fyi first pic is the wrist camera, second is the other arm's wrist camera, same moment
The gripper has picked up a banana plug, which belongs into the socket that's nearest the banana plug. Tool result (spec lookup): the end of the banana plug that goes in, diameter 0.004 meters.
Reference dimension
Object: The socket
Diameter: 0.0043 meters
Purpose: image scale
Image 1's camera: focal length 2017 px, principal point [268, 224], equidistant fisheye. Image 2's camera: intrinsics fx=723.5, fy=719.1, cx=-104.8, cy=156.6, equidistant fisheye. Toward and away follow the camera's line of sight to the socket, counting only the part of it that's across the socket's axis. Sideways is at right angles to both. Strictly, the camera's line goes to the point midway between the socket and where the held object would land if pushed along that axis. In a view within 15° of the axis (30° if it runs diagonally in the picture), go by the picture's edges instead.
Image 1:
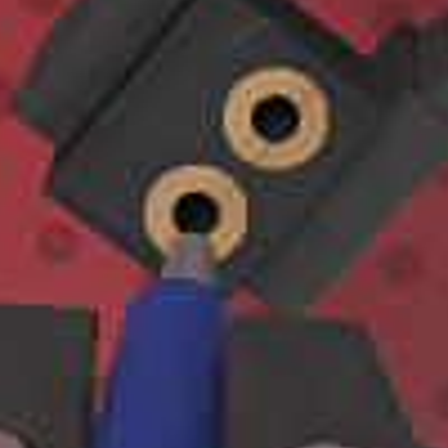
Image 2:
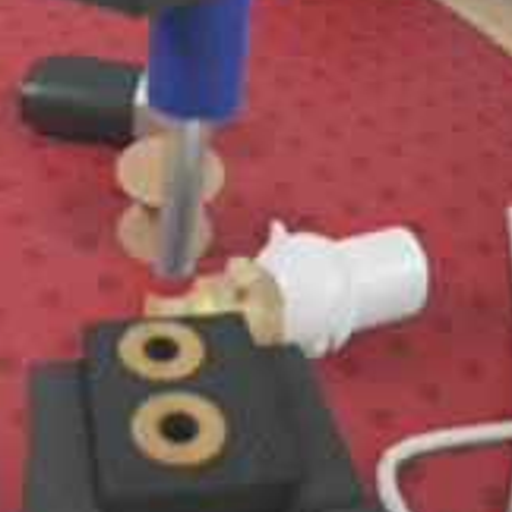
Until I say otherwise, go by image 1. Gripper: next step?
It's lined up and straight, so push it straight in.
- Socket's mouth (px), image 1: [196, 214]
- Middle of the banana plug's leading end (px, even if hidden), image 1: [191, 253]
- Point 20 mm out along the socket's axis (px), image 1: [188, 294]
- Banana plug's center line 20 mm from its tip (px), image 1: [175, 339]
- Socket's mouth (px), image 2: [161, 349]
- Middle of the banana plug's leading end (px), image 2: [171, 271]
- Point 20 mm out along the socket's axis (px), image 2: [179, 186]
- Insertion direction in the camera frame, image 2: [0.12, 0.88, 0.46]
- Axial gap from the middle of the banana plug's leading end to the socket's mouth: 10.4 mm
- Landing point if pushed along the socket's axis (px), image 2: [161, 348]
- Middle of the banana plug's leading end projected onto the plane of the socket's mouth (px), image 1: [195, 214]
